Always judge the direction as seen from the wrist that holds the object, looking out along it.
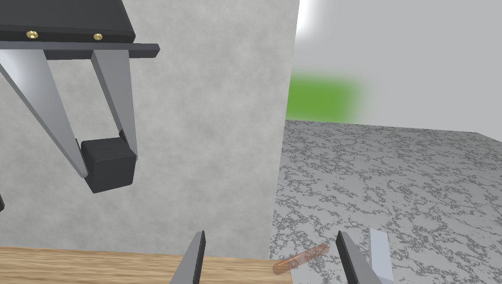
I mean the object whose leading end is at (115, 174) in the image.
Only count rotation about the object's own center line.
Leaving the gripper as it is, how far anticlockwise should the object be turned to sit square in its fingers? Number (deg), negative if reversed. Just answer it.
-8
